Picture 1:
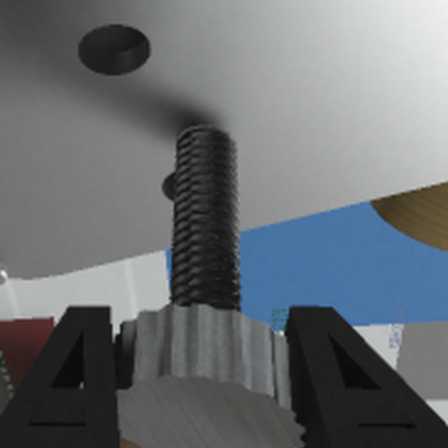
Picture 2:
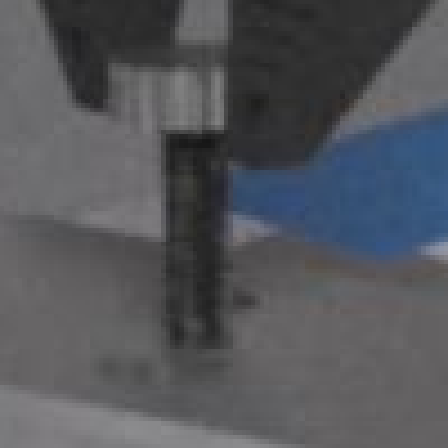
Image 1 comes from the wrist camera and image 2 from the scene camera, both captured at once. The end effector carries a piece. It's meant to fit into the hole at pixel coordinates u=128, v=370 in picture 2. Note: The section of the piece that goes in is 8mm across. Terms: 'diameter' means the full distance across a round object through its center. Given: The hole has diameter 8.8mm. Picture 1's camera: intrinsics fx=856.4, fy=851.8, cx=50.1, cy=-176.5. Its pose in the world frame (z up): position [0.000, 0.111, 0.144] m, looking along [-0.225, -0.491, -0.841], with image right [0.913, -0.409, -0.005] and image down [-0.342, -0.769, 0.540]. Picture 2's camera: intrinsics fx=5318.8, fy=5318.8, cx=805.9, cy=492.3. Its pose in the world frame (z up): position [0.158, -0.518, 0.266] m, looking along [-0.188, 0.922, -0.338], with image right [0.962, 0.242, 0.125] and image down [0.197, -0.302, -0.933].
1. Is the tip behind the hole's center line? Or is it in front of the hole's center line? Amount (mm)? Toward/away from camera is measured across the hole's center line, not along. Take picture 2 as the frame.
7.2 mm behind
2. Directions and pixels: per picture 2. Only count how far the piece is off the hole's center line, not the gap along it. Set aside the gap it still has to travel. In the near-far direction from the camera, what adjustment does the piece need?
Move it nearer the camera.
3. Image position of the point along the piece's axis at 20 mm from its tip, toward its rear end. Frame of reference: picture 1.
x=205, y=294
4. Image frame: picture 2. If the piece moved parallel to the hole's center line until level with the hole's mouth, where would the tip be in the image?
x=199, y=355
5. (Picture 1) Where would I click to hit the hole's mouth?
x=194, y=186
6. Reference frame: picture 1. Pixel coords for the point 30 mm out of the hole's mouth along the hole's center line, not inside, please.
x=231, y=435
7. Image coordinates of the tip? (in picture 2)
x=199, y=349
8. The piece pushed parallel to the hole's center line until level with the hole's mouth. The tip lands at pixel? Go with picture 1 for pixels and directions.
x=205, y=137
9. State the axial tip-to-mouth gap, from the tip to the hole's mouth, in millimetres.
0.7
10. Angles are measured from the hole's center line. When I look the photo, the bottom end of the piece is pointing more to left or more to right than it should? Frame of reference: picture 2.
right
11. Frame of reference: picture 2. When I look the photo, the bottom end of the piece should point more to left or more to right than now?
left
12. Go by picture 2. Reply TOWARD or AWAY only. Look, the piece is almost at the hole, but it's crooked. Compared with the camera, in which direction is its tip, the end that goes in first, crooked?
TOWARD
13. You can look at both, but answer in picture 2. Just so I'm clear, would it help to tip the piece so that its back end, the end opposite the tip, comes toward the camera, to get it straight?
Yes
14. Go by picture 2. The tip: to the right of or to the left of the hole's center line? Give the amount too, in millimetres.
7.5 mm right
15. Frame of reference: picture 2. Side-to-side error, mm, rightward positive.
7.5 mm
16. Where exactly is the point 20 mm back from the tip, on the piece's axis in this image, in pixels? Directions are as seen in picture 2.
x=195, y=172
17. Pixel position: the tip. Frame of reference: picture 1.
x=206, y=142
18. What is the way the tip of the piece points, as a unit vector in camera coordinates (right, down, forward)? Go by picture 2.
[-0.01, 0.97, 0.25]
